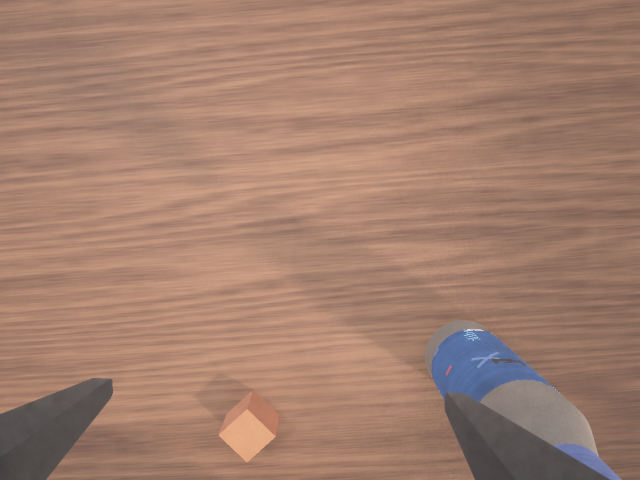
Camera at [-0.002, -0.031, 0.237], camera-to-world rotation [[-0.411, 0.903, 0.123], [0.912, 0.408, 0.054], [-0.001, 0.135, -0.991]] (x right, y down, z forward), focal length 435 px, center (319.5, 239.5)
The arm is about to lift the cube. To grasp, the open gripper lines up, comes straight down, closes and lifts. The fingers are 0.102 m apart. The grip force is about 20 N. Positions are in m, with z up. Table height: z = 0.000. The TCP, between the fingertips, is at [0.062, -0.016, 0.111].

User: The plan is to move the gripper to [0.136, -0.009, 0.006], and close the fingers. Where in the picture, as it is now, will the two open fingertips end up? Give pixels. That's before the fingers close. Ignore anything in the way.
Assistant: [166, 415] and [345, 422]

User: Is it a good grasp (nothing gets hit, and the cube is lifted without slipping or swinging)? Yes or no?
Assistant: Yes

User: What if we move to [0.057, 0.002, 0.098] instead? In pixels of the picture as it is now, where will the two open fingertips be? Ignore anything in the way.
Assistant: [187, 375] and [489, 387]

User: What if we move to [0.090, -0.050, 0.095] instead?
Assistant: [14, 394] and [307, 406]
